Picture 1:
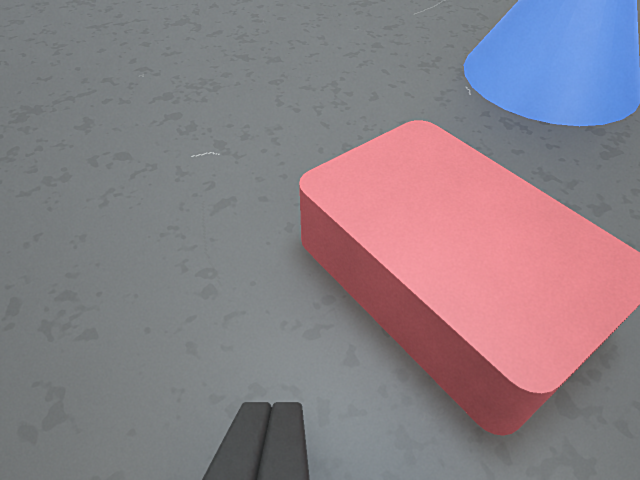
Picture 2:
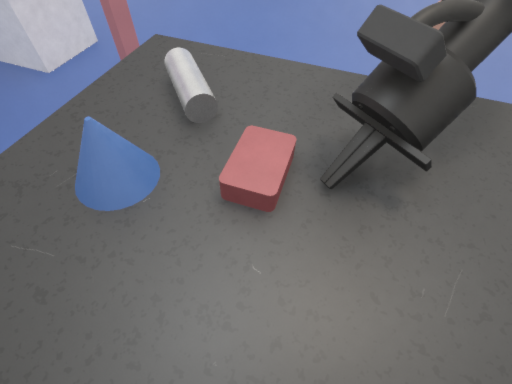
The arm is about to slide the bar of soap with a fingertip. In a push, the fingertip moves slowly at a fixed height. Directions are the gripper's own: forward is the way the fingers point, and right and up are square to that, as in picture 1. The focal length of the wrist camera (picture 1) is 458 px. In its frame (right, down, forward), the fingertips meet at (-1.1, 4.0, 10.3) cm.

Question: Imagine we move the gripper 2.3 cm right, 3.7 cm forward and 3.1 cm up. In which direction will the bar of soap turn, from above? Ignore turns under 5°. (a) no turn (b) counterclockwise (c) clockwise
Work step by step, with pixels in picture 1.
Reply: The push goes from (272, 416) to (362, 252).
In picture 1, it goes mostly up.
The center of mass is at (453, 251). Projected to the push's height, it's at (447, 268).
The push's line passes left of the center of mass.
Pushing up, left of the center of mass, turns it clockwise.
Answer: c

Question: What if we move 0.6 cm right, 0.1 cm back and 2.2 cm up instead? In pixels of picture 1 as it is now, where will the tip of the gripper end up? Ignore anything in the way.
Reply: (299, 321)

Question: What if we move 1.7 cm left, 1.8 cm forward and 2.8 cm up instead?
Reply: (211, 276)
